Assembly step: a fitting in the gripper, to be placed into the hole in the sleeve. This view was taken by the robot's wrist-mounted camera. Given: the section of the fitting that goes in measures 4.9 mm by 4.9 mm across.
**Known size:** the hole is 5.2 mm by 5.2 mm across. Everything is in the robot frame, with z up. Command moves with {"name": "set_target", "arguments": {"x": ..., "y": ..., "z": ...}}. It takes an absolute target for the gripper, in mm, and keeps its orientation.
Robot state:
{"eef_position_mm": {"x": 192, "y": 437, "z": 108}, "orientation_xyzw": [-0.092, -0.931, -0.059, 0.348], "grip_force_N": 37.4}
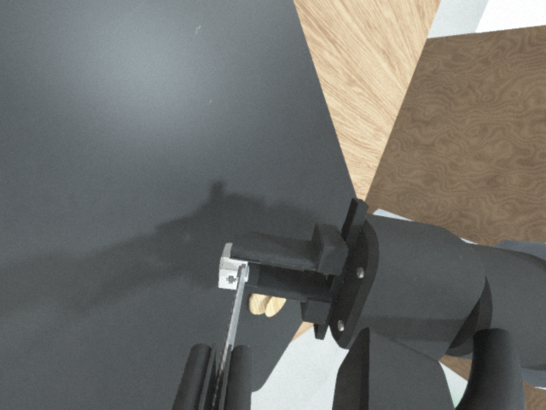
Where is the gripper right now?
{"x": 192, "y": 437, "z": 108}
